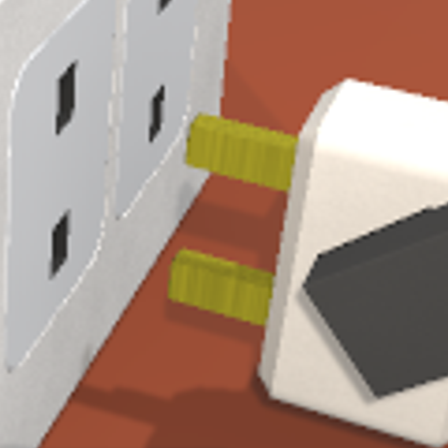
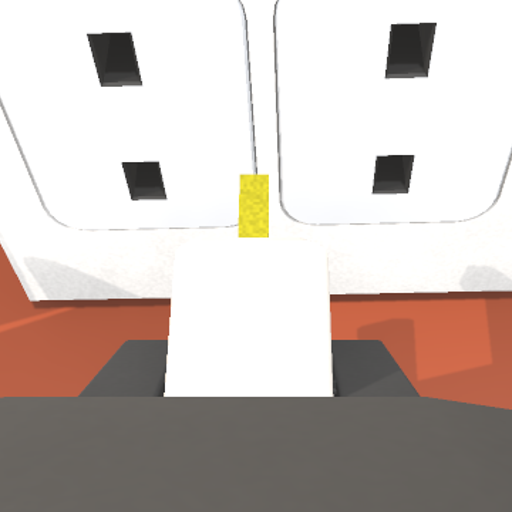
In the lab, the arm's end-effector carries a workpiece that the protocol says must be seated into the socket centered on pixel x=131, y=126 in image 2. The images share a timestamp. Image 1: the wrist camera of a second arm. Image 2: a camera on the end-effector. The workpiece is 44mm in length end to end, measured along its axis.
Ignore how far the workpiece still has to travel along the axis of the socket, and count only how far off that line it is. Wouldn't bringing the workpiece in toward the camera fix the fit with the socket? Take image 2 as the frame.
Yes

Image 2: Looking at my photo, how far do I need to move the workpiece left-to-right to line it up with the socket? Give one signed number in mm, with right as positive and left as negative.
-19.7 mm

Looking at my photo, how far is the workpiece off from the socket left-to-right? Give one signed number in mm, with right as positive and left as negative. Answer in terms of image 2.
+19.7 mm

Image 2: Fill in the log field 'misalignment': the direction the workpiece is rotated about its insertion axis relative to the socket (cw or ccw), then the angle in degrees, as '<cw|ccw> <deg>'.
cw 2

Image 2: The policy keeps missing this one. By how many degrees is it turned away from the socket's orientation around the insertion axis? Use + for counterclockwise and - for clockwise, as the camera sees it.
-2°

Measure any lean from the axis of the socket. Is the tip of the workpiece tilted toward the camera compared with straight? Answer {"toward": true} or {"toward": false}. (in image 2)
{"toward": true}
